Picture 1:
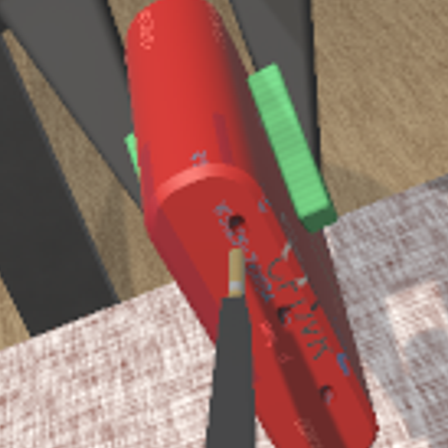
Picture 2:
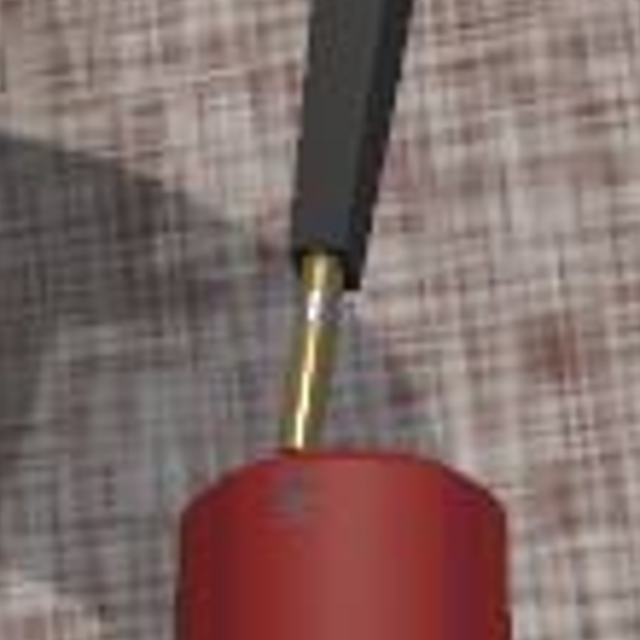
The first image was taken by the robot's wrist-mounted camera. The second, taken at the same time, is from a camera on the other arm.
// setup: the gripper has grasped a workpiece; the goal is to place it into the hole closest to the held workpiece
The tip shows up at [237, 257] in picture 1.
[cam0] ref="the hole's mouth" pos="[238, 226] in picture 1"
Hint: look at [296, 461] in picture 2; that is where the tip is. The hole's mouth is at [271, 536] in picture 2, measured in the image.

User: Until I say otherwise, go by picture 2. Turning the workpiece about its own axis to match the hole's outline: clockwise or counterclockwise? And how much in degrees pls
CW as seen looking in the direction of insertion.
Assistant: Unclear from this view: probably between 1 deg clockwise and 35 deg counterclockwise. A closer look or another angle would help.
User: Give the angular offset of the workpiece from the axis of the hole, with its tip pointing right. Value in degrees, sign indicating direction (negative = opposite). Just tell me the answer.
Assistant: -7
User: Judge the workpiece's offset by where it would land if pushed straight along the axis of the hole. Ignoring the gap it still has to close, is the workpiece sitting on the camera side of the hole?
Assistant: No
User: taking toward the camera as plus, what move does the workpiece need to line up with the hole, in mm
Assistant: +1 mm
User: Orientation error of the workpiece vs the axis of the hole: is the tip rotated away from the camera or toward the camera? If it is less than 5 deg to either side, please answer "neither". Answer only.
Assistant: neither
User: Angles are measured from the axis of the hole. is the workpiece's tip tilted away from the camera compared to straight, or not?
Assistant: yes
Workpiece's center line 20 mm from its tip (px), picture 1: [235, 341]
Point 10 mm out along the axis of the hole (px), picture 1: [246, 264]
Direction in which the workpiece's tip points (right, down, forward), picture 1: [0.08, -0.73, 0.68]
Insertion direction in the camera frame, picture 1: [-0.04, -0.72, 0.69]
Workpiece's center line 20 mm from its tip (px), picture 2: [338, 167]
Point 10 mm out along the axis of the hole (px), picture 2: [273, 384]
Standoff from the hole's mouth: 6 mm
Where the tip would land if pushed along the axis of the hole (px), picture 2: [296, 546]
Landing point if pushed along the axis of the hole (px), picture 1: [233, 236]
